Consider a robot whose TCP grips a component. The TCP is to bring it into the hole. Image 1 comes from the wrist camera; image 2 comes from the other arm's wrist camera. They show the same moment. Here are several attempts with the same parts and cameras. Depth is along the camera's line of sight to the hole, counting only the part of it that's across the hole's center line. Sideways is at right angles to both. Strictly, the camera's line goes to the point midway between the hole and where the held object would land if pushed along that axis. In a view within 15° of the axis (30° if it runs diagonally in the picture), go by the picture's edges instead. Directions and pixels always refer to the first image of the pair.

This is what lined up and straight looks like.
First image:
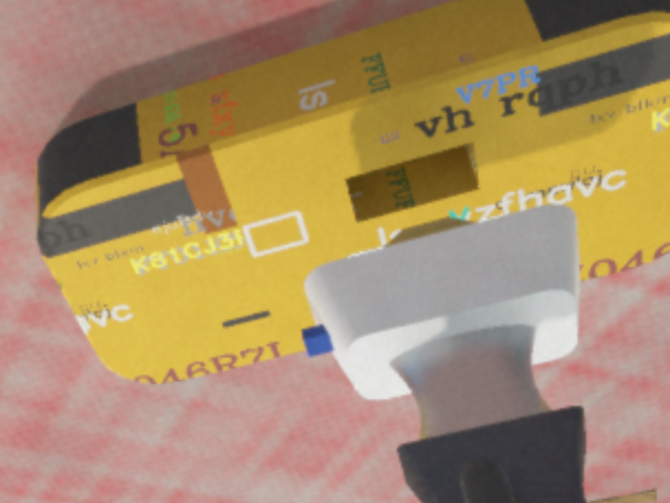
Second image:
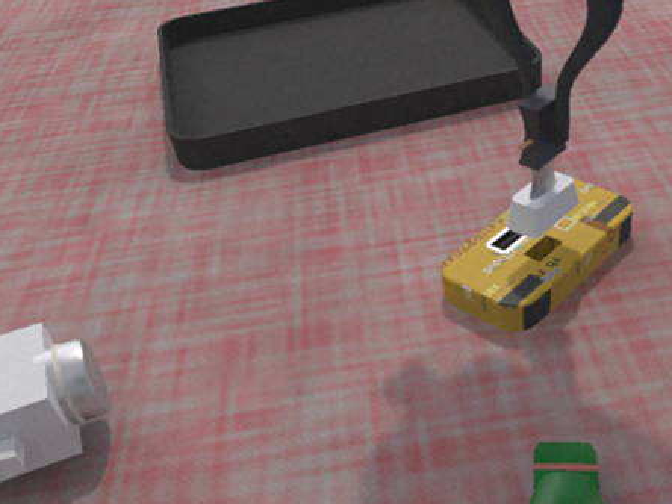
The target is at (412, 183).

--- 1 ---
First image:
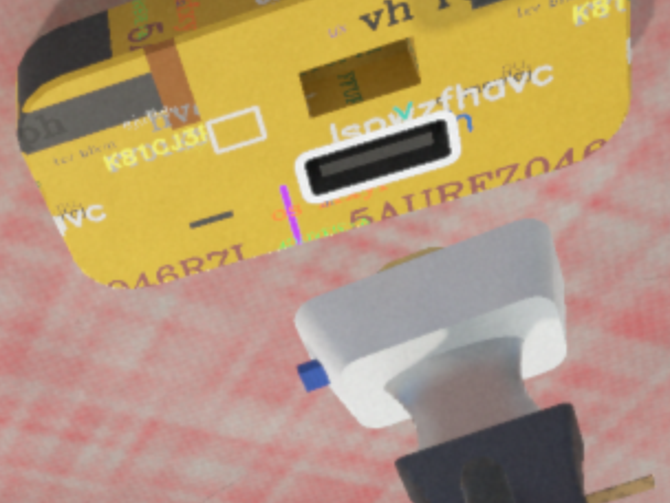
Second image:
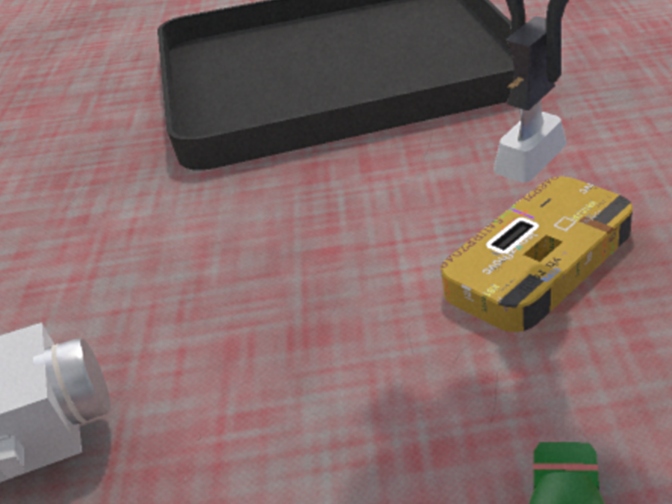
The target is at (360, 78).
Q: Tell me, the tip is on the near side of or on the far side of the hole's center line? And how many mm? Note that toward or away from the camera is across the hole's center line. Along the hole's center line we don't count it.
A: 5.7 mm to the far side
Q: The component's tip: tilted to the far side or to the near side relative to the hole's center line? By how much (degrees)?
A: 3.2° to the far side
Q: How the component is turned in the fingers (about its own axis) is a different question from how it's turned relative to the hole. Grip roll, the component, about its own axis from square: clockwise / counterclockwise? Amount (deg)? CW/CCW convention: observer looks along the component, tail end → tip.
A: 4.7° counterclockwise
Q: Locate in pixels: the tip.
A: (410, 262)
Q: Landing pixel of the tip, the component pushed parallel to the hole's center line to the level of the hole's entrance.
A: (362, 114)

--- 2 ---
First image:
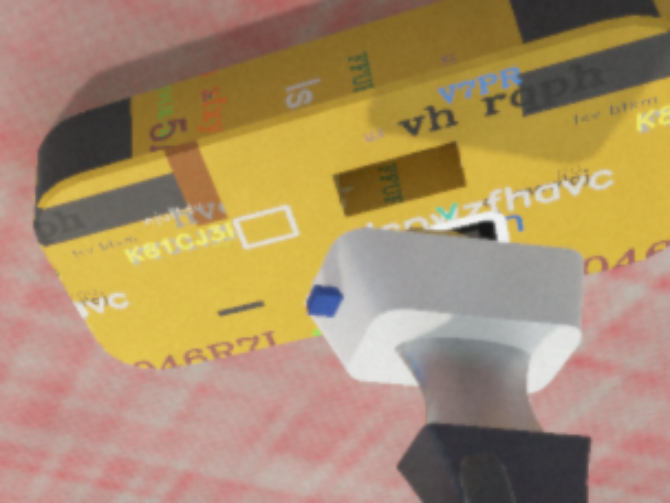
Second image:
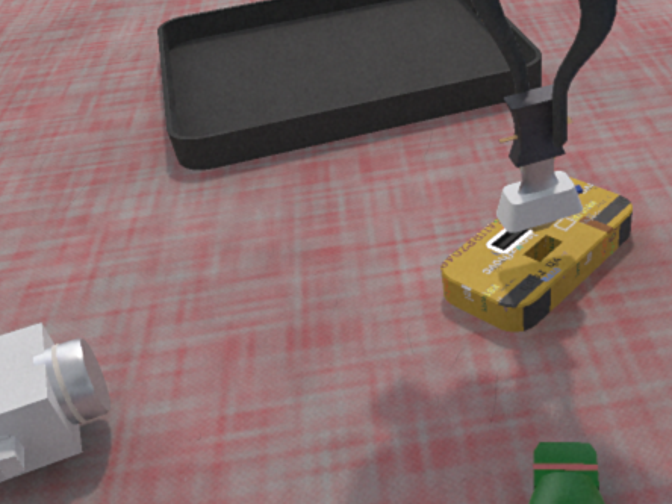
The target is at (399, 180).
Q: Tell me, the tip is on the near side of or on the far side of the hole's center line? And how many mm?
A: 0.1 mm to the near side
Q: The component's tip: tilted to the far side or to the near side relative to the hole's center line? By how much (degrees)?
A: 0.2° to the far side
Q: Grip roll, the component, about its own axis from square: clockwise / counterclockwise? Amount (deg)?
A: 30.2° clockwise
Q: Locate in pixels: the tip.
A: (427, 236)
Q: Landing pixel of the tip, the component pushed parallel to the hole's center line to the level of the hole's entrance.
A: (415, 175)

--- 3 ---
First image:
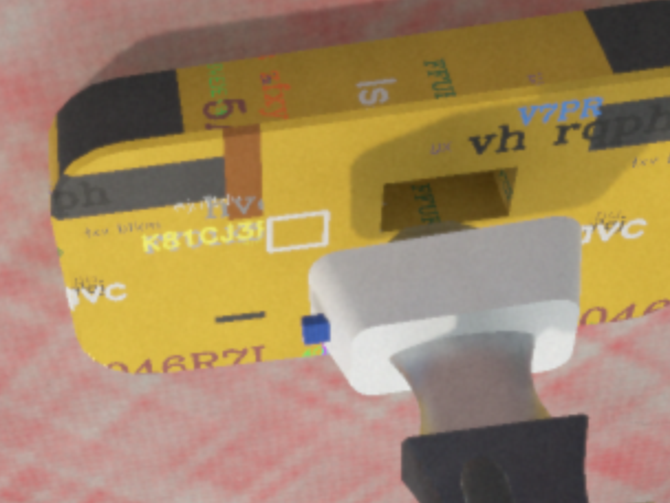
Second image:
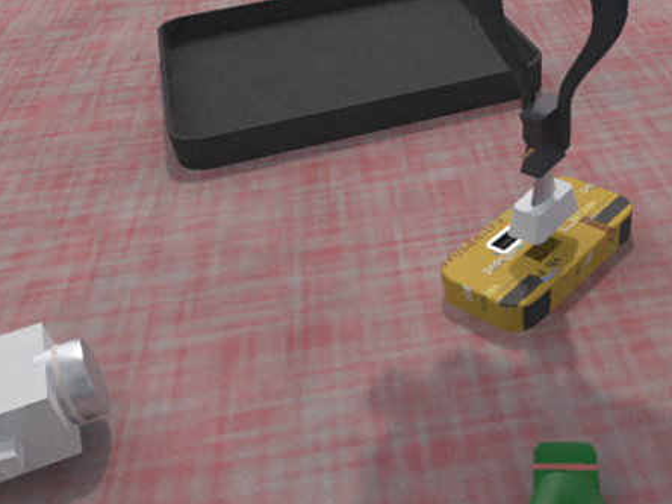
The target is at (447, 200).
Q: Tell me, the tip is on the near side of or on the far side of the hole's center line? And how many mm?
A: 0.9 mm to the far side
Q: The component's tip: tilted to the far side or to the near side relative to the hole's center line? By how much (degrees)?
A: 0.0°
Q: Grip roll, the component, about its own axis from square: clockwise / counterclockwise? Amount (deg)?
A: 9.1° clockwise
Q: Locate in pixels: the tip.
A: (427, 231)
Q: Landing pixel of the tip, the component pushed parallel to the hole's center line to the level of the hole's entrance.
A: (421, 214)

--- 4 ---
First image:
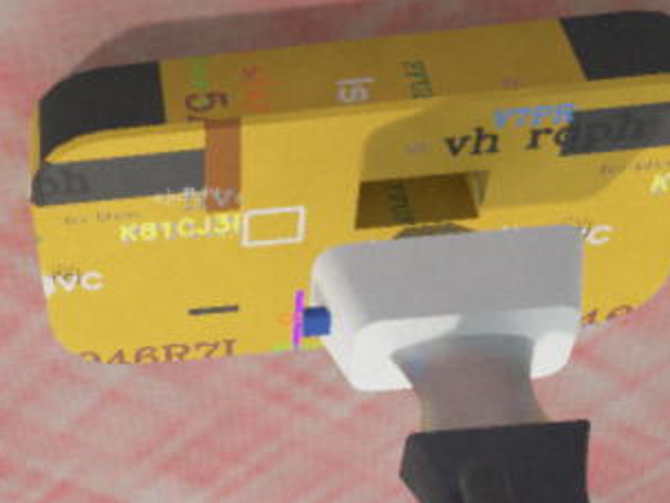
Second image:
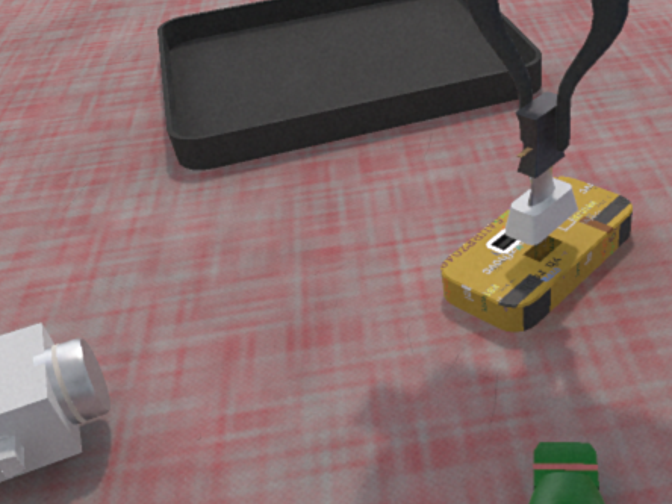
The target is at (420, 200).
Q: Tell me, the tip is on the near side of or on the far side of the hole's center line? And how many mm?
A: 0.6 mm to the far side
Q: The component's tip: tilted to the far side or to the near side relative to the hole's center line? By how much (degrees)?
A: 0.0°
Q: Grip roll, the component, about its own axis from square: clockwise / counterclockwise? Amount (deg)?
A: 14.8° clockwise
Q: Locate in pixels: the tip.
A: (427, 232)
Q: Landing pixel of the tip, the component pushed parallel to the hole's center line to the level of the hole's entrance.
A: (418, 204)
